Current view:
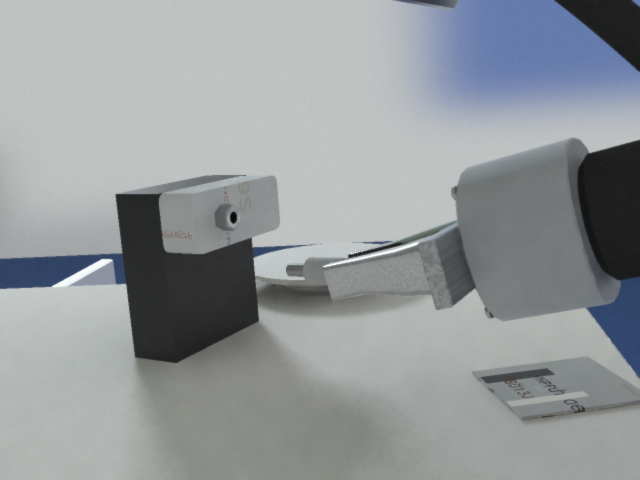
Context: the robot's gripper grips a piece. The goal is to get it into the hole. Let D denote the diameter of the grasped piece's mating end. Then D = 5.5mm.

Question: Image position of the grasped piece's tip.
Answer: [288, 269]

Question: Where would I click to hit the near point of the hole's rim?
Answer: [229, 217]

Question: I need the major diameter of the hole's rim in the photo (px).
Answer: 12

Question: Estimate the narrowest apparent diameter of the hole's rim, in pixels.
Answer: 7

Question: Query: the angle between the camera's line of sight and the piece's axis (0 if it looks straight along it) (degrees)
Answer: 55.8

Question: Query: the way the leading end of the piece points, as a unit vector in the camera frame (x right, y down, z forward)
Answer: [-0.85, 0.00, 0.53]

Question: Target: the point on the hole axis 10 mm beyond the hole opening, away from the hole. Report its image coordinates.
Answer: [250, 217]

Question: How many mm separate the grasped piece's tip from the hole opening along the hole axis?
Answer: 48.9 mm

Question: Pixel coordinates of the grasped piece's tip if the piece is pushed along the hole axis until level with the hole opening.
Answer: [196, 264]

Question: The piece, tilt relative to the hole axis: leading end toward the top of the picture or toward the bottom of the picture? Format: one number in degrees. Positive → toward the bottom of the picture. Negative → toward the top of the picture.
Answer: +1.5

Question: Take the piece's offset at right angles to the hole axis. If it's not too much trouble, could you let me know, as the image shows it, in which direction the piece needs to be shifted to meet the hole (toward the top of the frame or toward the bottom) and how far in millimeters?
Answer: Toward the top of the frame, 22.4 mm

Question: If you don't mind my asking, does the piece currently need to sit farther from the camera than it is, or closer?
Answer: farther

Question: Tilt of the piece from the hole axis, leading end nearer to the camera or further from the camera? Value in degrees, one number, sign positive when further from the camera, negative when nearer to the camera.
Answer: +2.3
